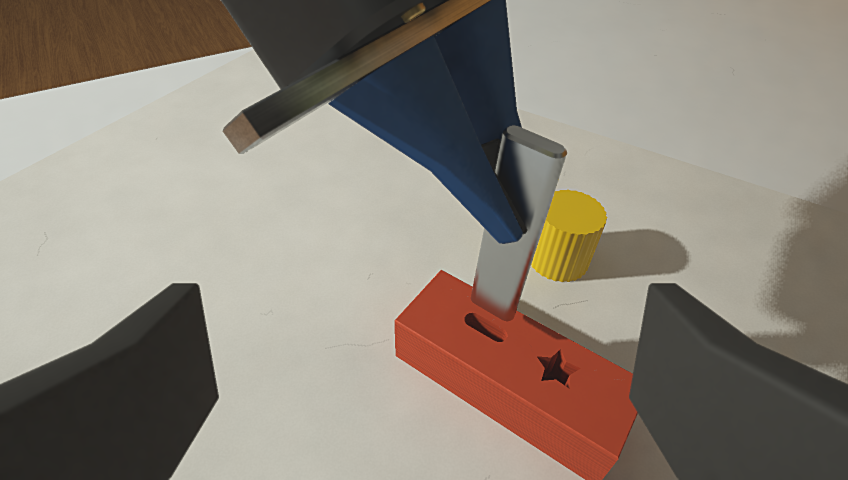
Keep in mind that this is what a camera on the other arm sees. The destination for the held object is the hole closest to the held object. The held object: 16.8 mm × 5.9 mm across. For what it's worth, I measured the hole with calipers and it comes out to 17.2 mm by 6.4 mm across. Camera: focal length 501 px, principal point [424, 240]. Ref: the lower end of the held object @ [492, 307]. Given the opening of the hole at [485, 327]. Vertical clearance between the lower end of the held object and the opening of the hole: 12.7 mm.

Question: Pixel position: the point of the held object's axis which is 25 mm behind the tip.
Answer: [503, 261]

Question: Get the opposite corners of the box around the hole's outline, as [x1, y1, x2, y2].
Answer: [464, 312, 507, 341]

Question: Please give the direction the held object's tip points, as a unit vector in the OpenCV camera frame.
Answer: [-0.05, 0.67, 0.74]

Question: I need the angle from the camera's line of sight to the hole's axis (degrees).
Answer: 35.2

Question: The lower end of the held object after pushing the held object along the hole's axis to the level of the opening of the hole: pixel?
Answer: [487, 328]

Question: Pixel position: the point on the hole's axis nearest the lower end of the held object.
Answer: [489, 306]

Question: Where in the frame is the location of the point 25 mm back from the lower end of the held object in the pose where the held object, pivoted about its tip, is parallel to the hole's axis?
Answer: [501, 259]

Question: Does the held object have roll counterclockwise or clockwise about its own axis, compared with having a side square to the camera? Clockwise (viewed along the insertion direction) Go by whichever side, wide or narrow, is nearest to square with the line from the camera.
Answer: clockwise

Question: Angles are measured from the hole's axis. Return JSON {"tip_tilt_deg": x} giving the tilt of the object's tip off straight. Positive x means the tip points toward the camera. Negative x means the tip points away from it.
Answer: {"tip_tilt_deg": -1.6}

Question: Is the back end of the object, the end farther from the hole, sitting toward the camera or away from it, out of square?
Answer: Toward the camera

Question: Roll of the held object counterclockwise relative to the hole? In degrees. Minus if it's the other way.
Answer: 0.0

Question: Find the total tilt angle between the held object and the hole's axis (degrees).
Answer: 2.4
